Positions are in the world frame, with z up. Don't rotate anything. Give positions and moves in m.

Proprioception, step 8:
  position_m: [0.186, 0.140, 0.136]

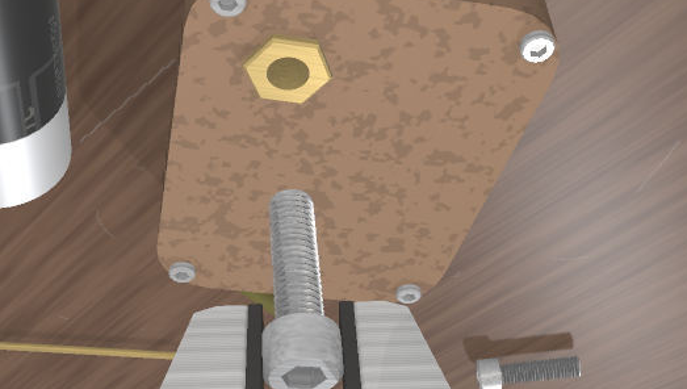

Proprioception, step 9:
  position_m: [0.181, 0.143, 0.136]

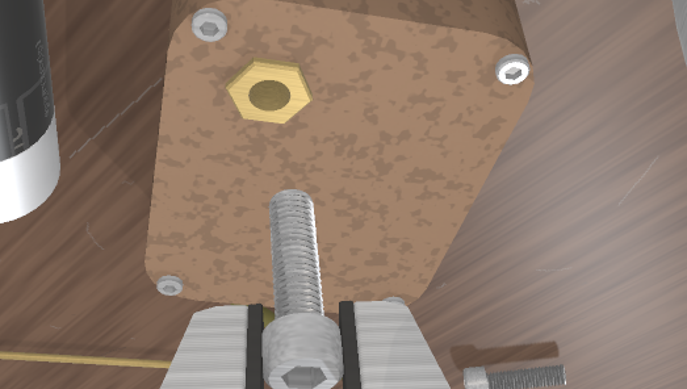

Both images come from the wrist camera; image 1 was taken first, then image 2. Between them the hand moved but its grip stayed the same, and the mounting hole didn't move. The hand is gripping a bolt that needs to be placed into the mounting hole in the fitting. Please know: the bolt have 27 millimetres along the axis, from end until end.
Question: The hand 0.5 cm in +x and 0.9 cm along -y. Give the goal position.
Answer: [0.186, 0.134, 0.136]
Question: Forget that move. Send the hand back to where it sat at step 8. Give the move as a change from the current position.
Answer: [0.005, -0.003, 0.000]
